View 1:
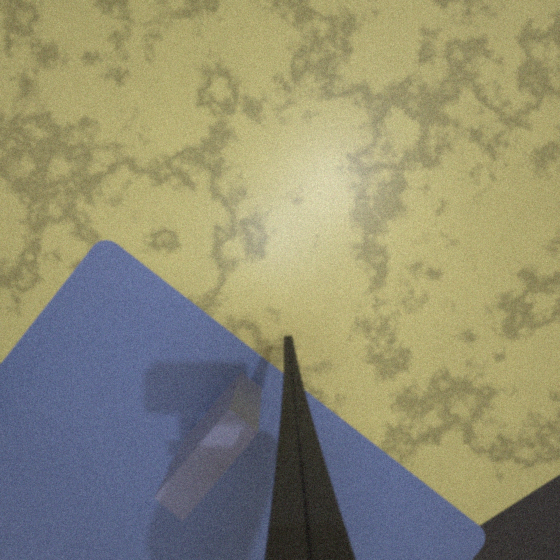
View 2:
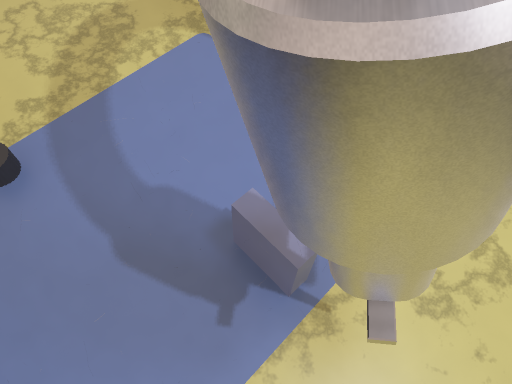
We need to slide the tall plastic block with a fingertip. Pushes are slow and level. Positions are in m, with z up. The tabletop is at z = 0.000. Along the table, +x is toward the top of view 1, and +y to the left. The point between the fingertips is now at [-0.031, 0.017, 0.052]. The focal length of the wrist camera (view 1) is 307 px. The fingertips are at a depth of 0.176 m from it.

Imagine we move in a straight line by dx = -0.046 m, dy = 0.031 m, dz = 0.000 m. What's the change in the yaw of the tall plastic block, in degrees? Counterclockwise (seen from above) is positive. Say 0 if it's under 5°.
0
